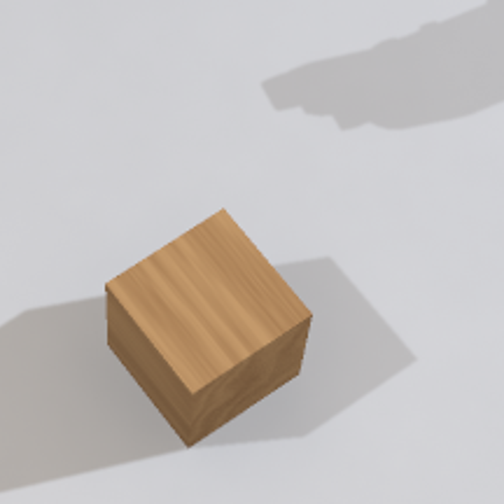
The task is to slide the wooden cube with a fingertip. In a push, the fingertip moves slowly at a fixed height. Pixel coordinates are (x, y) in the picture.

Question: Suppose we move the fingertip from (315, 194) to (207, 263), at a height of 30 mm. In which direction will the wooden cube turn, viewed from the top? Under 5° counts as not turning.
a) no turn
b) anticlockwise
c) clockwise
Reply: b
